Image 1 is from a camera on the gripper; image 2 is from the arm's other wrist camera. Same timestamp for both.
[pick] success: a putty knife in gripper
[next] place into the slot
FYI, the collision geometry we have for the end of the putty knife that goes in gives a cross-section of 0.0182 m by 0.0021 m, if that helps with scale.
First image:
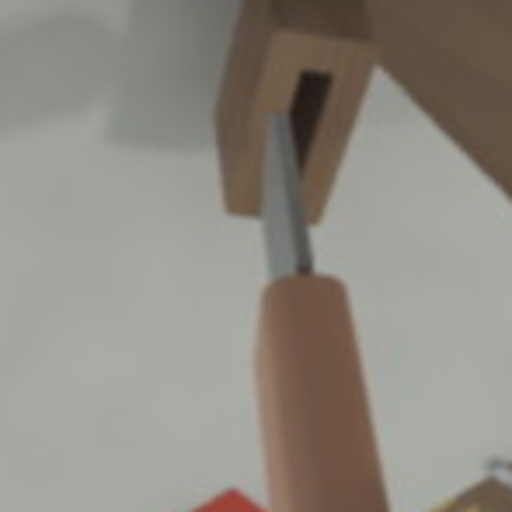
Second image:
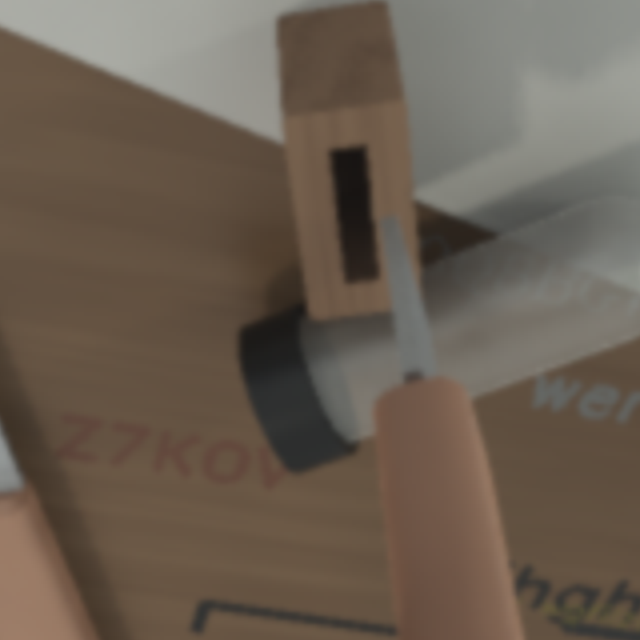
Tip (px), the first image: [269, 136]
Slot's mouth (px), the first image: [298, 135]
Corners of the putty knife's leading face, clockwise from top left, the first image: [268, 113], [275, 113], [270, 158], [263, 158]
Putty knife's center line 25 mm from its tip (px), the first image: [286, 246]
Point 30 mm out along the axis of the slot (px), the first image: [324, 259]
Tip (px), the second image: [400, 242]
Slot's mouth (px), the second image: [355, 217]
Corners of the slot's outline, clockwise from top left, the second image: [328, 149], [367, 144], [380, 280], [344, 284]
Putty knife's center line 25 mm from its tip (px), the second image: [418, 357]
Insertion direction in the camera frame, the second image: [-0.01, -0.73, 0.68]
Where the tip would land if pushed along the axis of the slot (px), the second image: [397, 223]
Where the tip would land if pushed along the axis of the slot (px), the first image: [266, 119]
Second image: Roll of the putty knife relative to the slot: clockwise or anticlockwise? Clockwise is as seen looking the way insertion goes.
Anticlockwise
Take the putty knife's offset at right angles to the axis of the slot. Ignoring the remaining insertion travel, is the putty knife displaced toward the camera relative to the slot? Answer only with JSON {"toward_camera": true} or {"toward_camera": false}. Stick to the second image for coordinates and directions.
{"toward_camera": false}
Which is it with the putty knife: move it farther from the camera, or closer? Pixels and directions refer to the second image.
Move it closer to the camera, 2.0 mm.
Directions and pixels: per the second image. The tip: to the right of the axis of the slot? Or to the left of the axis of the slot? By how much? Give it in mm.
5.4 mm right
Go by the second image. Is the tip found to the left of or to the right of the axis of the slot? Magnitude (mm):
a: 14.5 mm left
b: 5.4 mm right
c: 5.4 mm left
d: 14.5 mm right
b
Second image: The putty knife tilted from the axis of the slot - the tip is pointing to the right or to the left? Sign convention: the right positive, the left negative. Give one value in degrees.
0
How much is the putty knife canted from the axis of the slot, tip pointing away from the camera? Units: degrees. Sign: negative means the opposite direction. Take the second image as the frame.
2
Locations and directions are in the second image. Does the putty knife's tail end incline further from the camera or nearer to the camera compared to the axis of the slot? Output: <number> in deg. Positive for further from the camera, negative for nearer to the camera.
-2
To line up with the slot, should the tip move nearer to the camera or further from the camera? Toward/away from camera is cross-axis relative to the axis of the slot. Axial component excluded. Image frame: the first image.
Further
